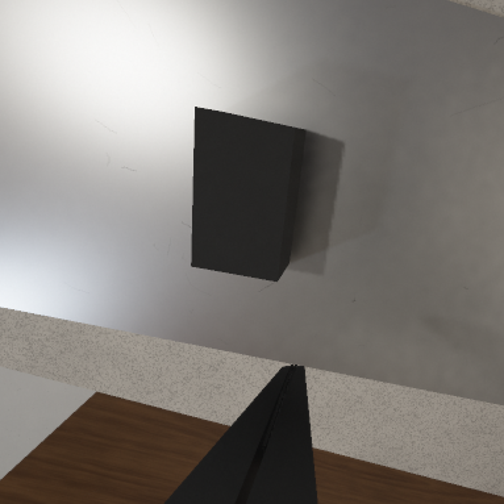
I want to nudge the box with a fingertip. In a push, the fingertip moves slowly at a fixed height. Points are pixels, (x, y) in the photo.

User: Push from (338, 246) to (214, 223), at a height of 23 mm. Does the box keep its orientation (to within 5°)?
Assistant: No

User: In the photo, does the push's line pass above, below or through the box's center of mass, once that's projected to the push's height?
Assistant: Below it

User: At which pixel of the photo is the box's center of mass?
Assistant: (249, 197)
